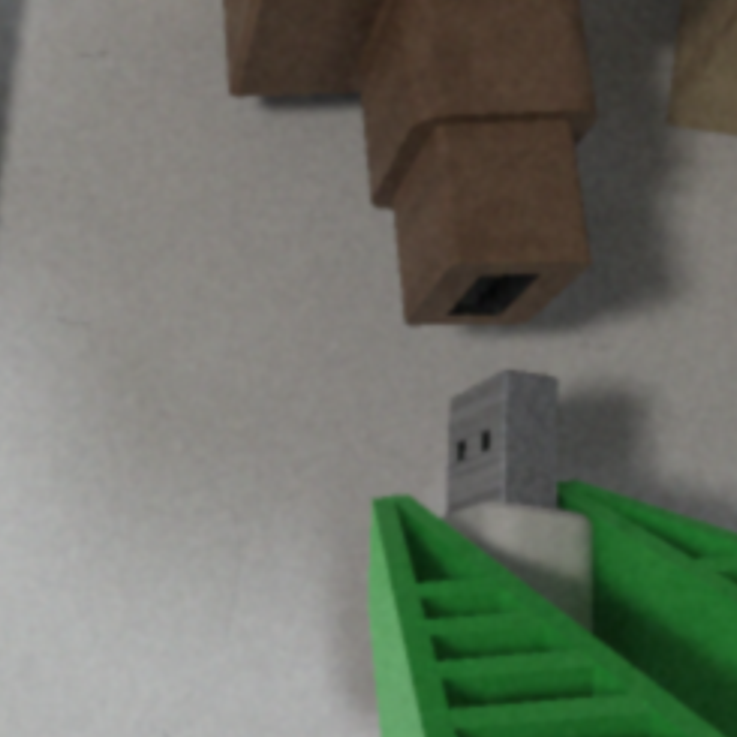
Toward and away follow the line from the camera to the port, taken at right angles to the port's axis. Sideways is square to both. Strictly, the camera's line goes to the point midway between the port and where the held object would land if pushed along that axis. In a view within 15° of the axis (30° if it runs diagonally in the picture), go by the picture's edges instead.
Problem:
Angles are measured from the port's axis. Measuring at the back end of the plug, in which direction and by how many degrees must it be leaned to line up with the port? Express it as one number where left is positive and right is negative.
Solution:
-7°
